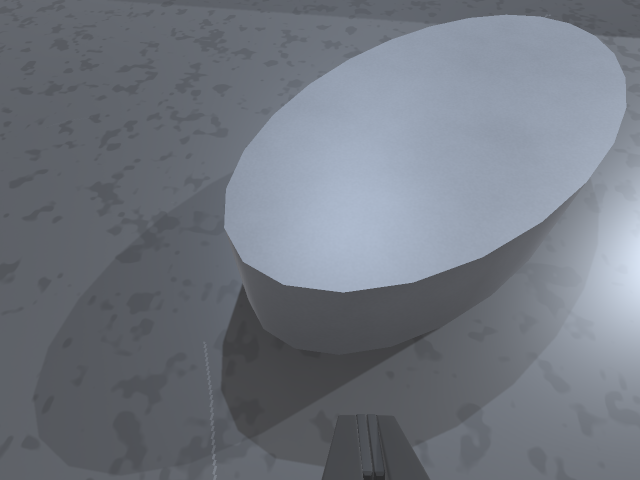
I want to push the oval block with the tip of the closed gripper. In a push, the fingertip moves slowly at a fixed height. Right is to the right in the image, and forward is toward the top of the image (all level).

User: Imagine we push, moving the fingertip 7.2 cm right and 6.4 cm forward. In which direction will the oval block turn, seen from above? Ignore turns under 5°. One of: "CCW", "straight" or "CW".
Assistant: straight
